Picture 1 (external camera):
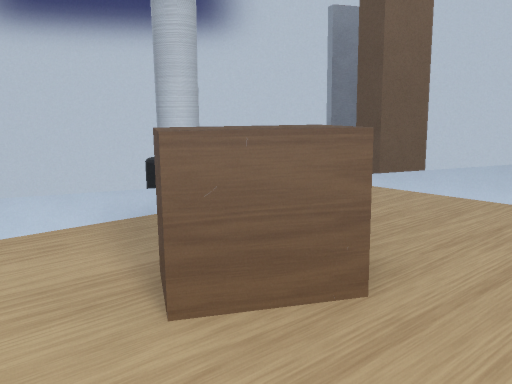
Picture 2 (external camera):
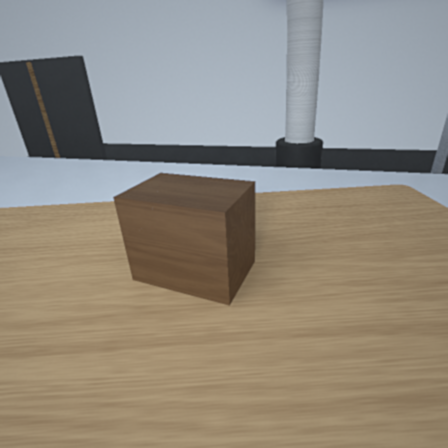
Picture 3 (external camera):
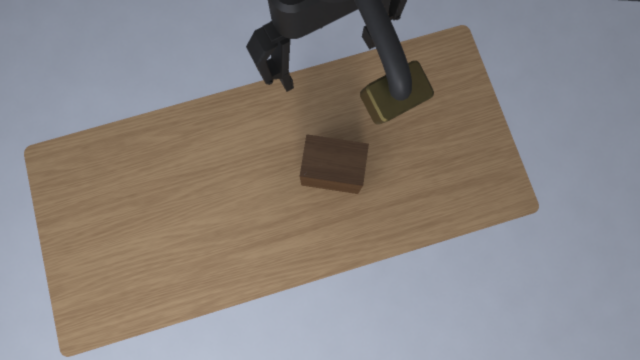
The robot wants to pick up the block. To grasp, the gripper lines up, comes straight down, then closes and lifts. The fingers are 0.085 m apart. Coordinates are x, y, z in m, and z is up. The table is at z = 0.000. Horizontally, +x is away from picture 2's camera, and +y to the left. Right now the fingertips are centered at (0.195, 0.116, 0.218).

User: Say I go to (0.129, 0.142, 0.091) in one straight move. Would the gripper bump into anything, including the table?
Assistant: No
